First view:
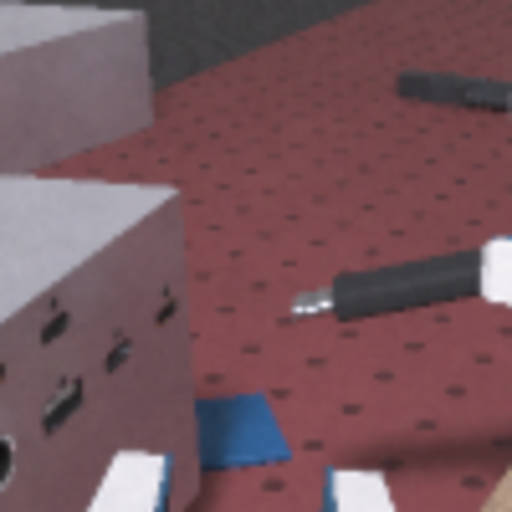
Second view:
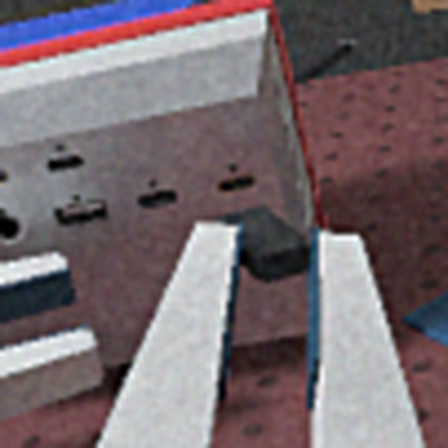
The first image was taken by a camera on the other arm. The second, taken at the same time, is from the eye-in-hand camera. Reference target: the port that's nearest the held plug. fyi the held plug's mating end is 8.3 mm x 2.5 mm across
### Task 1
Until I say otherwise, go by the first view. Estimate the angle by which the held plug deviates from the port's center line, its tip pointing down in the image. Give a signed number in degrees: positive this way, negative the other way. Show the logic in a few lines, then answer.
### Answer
Tip at (295, 307)
30 mm back along its center line: (466, 274)
If it were straight, that would be at (465, 328)
The difference has a component of 55.1 px up in the image
At about 6.0 px/mm, that's 55.1 / 6.0 = 9.2 mm
Its tail end leans asin(9.2 / 30) = 18° that way, so its tip points down in the image
=> 18

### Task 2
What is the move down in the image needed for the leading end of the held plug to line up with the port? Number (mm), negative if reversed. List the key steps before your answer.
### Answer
Tip at (295, 307), port at (166, 312)
Gap along the axis ≈ 23.8 mm
Pushed straight in, it lands at (170, 292)
Its miss has a component of 19.6 px up in the image
Scale that way ≈ 5.6 px/mm
Offset = 19.6 / 5.6 = 3.5 mm
=> 3.5

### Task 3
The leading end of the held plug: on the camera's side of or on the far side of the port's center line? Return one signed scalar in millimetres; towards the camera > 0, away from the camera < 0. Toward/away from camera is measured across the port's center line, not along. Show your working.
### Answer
The first view: tip at (295, 307), port at (166, 312)
The second view: tip at (236, 216), port at (237, 183)
Let g be the gap along the axis, d the offset away from the first view's camera, and s the offset downward in the first view
s ≈ -3.5 mm
In the first view it looks 21.9 mm out along the axis: 0.91 g + 0.41 d = 21.9
In the second view it looks 0.9 mm across the axis (right is positive): 1.0 d - 0.08 s = 0.9
Solving: g = 23.8 mm, d = 0.6 mm
=> -0.6

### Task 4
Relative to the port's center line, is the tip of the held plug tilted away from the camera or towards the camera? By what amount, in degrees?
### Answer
11 degrees towards

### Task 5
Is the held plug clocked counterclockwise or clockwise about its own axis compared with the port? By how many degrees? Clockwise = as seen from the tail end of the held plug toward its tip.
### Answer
Unclear from this view: probably between 5 degrees clockwise and 24 degrees counterclockwise. A closer look or another angle would help.

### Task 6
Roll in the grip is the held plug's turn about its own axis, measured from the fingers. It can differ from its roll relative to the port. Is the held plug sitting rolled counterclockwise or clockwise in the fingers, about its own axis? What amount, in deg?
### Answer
Unclear from this view: probably between 10 degrees counterclockwise and 39 degrees counterclockwise. I'd look again from closer, or from another side.

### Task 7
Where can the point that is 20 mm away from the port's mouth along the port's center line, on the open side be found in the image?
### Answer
(271, 325)

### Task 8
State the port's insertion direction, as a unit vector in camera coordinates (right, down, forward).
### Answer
[-0.89, -0.11, 0.44]

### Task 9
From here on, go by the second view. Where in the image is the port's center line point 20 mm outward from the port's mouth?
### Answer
(231, 222)

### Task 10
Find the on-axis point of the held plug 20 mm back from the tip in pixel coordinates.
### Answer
(256, 235)

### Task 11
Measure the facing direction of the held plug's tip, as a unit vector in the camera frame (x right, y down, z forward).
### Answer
[-0.13, -0.08, 0.99]

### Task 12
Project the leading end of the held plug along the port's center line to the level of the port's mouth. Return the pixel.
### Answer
(242, 170)

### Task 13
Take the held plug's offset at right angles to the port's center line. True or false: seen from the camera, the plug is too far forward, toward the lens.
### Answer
True

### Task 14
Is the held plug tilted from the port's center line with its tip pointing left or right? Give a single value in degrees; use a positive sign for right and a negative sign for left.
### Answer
-12

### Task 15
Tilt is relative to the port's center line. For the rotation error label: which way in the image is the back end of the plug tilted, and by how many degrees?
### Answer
Right, 12°
